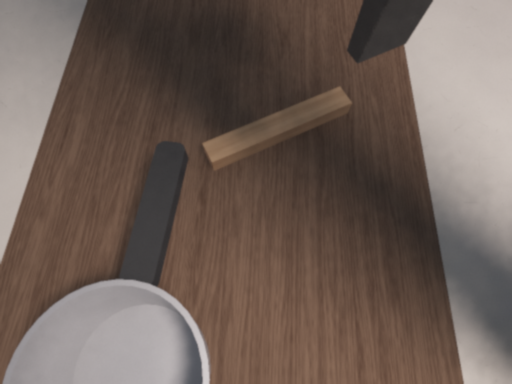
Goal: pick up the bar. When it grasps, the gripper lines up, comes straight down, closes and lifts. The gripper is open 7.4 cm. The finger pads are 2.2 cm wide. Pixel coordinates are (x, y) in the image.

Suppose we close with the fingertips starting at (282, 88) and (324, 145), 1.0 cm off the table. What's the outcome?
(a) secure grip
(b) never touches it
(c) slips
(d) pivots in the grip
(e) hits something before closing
a
